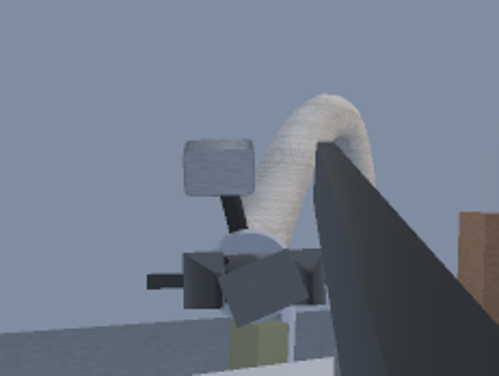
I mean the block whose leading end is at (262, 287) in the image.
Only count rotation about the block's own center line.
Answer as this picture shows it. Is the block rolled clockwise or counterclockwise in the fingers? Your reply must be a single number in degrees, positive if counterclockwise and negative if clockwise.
21
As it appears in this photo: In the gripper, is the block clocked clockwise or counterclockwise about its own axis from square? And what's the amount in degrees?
21° counterclockwise
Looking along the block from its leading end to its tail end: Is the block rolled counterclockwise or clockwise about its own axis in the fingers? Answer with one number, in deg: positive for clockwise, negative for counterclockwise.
-21
